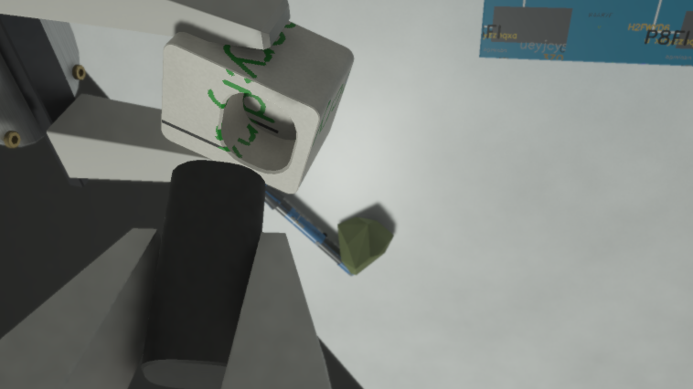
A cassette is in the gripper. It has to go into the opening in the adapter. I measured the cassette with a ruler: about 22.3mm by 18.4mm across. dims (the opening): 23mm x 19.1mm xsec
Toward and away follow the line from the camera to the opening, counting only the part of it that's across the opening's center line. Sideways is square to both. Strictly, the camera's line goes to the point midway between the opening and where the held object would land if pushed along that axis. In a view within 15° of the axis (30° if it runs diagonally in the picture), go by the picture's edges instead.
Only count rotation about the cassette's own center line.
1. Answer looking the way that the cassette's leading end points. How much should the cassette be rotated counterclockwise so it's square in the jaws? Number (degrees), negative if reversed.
10

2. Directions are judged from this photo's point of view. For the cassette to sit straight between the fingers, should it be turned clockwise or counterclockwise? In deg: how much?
Counterclockwise, 10°

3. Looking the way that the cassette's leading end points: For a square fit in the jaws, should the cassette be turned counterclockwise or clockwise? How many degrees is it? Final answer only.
Counterclockwise, 10°

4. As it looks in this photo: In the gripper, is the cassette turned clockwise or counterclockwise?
Clockwise
